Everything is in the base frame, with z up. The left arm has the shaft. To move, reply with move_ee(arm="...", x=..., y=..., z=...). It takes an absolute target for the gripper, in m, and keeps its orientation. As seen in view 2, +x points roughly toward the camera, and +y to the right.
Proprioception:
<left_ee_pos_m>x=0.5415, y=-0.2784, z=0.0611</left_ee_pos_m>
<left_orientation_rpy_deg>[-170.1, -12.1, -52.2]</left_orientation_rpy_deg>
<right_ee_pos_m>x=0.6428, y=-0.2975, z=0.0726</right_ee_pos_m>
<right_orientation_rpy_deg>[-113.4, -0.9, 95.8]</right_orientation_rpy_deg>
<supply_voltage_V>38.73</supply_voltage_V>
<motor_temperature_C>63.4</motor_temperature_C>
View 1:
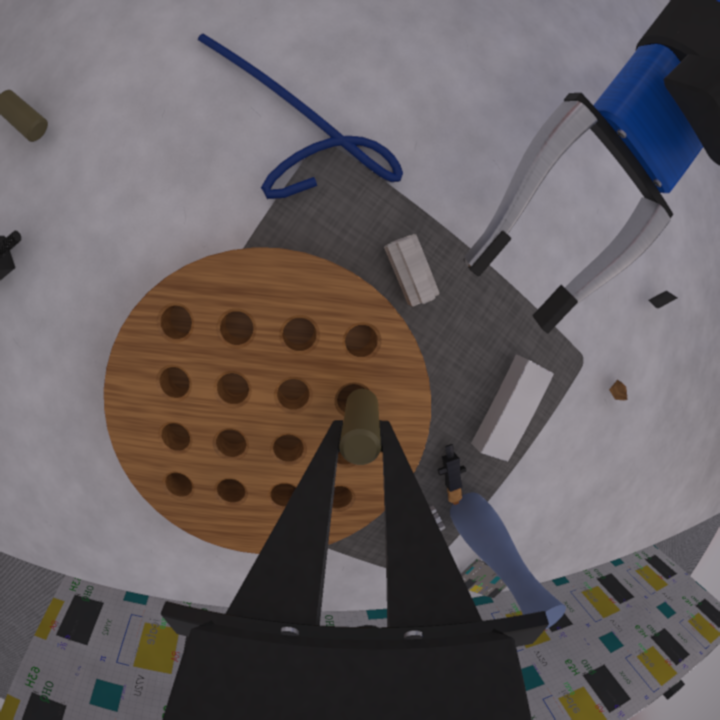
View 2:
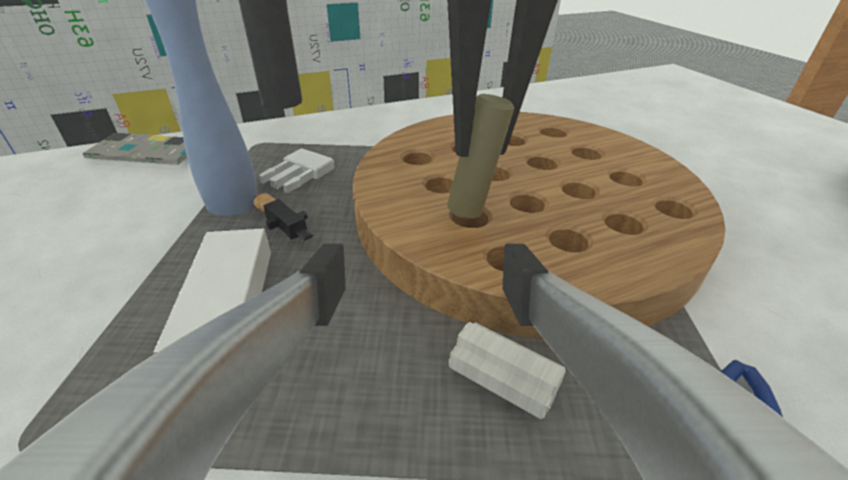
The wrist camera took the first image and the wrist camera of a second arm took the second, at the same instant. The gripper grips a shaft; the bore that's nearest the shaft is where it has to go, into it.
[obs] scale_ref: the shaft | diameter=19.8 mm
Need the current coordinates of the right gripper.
x=0.6428, y=-0.2975, z=0.0726
